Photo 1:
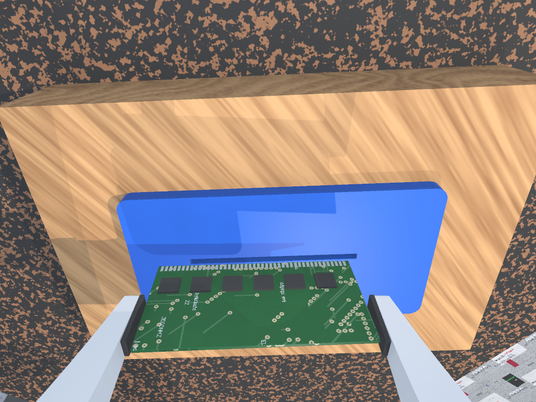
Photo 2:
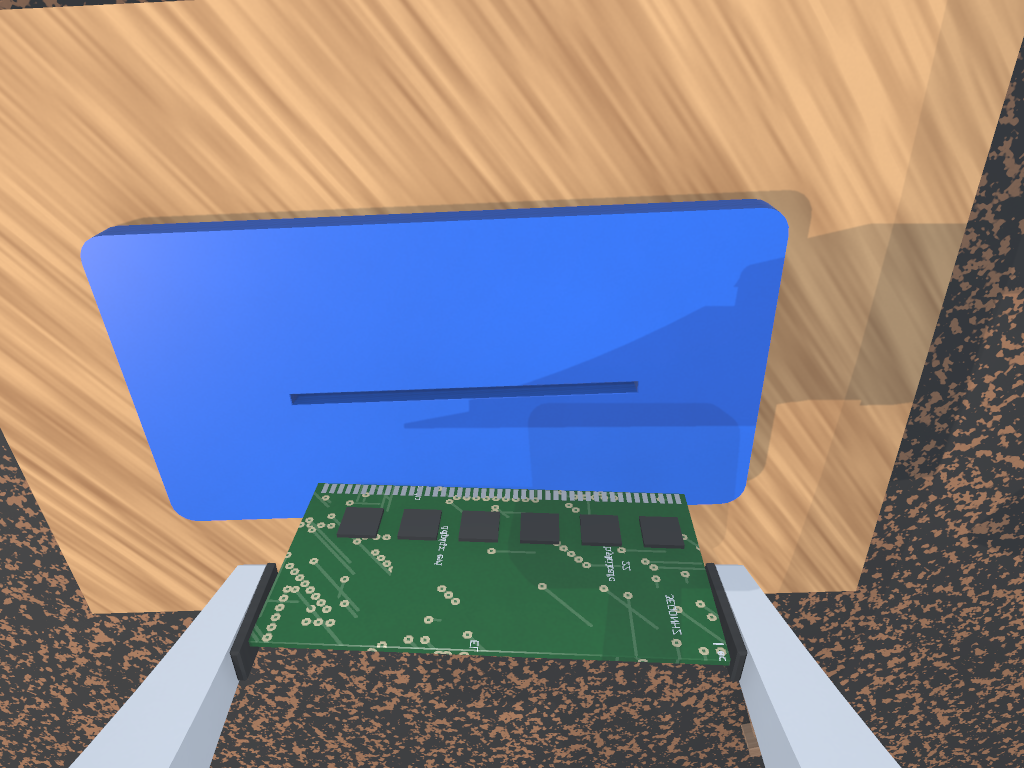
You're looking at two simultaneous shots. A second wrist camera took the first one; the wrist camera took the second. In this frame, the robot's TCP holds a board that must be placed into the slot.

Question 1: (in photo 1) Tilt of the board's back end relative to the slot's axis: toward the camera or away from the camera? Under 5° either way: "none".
none

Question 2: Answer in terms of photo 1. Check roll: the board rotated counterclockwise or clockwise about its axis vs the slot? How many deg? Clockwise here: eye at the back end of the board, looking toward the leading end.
Clockwise, 2°

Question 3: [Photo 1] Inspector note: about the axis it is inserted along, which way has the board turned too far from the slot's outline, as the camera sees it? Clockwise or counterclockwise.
clockwise

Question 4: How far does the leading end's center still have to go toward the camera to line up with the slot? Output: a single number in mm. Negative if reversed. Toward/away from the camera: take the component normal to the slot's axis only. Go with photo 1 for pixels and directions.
-15.0

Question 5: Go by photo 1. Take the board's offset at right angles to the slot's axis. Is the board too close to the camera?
Yes.

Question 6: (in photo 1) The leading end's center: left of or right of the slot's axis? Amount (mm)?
Left, 9.8 mm

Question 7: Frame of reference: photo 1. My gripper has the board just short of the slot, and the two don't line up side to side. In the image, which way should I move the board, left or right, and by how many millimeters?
Right, 9.8 mm

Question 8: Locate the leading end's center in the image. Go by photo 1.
(254, 264)

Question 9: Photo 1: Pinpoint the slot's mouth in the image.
(273, 259)

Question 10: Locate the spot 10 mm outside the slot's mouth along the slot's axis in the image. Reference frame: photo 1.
(273, 270)

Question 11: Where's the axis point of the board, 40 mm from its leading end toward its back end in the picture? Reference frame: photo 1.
(256, 329)

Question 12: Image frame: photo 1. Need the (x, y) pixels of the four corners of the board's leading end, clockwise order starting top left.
(163, 265), (343, 260), (343, 263), (164, 268)

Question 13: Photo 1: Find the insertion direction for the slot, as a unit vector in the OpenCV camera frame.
[0.00, -0.50, 0.87]

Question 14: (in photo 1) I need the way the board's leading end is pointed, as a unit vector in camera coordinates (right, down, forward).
[-0.05, -0.48, 0.88]

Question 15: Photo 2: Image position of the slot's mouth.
(463, 393)

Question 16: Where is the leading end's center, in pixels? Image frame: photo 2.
(499, 490)

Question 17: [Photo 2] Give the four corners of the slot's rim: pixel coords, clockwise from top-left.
(292, 394), (635, 381), (635, 392), (294, 405)

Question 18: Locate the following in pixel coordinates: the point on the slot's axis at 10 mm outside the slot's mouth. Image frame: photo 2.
(461, 413)

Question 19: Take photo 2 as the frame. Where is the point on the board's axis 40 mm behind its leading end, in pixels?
(488, 618)

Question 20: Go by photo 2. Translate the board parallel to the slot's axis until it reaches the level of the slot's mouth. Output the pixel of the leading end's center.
(499, 439)

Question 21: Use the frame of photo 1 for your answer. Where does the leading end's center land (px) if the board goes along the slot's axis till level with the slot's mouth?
(255, 237)
